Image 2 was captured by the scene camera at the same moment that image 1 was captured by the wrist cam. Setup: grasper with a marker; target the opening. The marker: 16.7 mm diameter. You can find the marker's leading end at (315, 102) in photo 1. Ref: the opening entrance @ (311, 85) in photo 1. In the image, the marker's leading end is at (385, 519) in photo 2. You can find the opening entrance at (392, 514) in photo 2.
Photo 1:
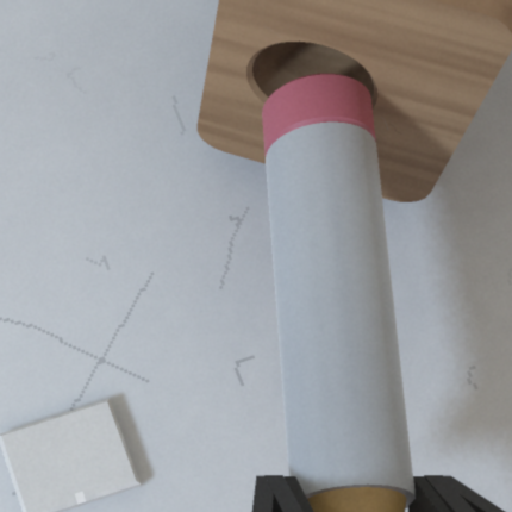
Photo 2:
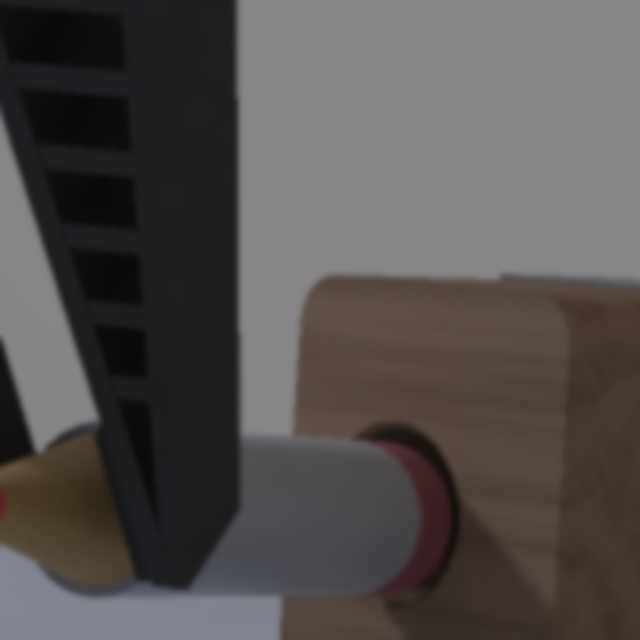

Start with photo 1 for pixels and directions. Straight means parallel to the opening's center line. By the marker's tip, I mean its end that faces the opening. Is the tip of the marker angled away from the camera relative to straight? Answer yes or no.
yes
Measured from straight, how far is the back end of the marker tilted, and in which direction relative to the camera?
4.3°, toward the camera
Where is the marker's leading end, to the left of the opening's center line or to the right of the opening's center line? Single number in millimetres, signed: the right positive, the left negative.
1.5
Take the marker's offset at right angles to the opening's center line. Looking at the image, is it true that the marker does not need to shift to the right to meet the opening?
Yes
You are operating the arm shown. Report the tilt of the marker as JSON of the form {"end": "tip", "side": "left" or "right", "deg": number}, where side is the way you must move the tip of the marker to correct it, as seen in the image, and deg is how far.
{"end": "tip", "side": "right", "deg": 19.3}
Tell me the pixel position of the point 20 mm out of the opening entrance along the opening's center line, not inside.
(275, 194)
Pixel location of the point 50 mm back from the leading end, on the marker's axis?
(342, 397)
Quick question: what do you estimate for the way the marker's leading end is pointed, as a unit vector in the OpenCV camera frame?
[0.00, -0.94, 0.35]
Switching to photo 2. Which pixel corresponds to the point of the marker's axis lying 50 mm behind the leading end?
(175, 511)
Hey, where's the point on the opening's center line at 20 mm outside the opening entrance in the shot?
(263, 518)
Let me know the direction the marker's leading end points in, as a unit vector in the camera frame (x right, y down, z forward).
[0.39, 0.16, 0.90]
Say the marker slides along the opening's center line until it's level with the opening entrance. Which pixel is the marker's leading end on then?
(401, 518)
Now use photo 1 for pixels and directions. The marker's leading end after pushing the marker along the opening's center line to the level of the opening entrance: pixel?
(320, 88)
